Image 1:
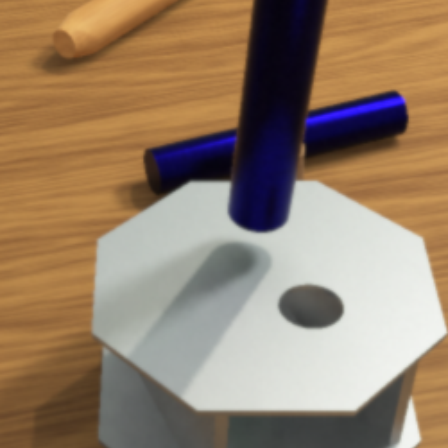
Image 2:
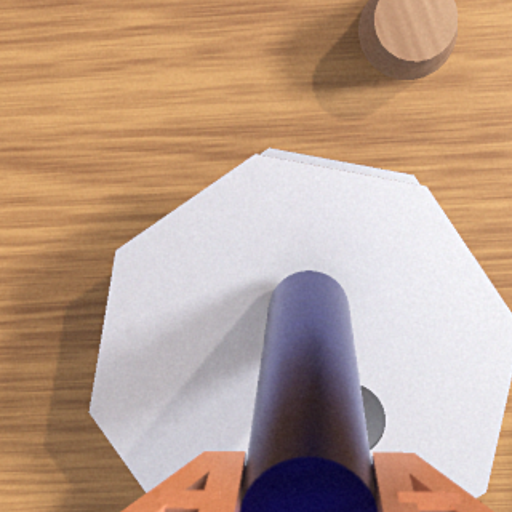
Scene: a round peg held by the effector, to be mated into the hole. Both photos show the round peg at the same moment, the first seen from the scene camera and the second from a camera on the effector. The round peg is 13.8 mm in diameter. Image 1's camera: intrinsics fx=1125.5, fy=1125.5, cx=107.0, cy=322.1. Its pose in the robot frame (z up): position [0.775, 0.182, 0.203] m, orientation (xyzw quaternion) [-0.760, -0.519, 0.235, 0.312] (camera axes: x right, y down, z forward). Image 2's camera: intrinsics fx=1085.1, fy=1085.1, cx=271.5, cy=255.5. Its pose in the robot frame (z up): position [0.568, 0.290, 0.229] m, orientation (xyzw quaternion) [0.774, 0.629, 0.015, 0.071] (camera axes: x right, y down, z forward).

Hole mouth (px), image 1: (311, 306)
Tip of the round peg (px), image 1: (258, 211)
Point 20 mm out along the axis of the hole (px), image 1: (320, 234)
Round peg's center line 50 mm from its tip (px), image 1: (287, 16)
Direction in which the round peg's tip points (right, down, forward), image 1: [-0.01, 0.66, 0.75]
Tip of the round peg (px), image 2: (308, 309)
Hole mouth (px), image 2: (346, 420)
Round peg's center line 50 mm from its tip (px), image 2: (308, 413)
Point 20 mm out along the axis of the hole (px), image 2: (347, 454)
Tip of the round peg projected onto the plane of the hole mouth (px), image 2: (310, 300)
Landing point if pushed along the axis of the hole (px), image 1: (255, 244)
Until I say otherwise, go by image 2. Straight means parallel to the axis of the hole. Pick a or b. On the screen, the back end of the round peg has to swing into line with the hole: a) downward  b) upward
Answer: b
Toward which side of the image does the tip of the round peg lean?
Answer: Left
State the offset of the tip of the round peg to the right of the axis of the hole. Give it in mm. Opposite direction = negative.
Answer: -6.7
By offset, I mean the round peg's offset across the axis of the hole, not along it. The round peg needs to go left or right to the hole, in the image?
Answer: Right
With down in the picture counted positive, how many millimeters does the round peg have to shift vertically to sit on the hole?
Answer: 22.1 mm
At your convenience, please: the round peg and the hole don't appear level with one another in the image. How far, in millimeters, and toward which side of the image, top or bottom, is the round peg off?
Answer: Toward the top, 22.1 mm
